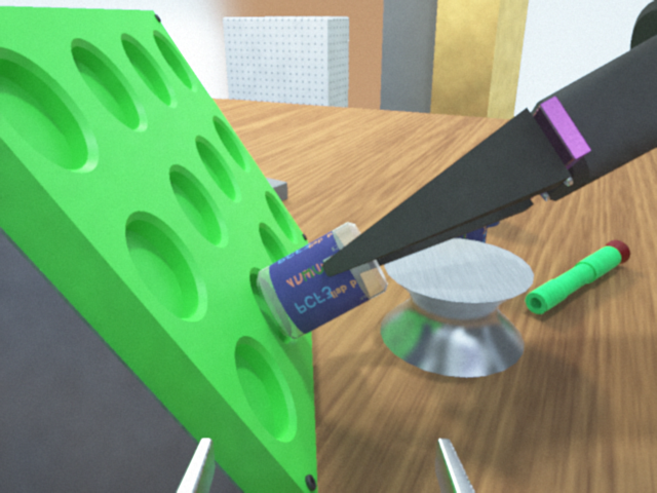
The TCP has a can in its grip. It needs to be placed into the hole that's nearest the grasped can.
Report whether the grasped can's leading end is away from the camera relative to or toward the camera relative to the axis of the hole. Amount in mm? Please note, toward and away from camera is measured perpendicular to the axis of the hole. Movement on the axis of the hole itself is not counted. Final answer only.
4.8 mm toward
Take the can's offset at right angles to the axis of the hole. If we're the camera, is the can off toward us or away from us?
toward us
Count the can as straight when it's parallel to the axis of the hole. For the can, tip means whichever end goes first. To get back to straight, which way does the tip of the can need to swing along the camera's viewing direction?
Away from the camera
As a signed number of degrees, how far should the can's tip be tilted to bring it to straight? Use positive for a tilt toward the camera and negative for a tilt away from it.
-3°
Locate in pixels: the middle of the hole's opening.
(274, 305)
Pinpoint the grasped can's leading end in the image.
(274, 306)
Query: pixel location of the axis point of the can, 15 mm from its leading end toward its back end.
(305, 289)
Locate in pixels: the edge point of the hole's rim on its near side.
(262, 311)
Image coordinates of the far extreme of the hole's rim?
(283, 300)
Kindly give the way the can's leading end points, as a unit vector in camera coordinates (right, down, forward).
[-0.87, 0.48, 0.10]
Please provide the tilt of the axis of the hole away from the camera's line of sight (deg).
72
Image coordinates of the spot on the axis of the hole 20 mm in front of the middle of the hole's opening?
(314, 283)
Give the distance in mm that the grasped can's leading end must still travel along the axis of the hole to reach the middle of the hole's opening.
1.6 mm
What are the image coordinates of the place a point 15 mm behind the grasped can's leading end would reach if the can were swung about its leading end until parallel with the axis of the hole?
(305, 289)
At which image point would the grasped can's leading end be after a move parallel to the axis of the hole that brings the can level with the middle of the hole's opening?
(271, 308)
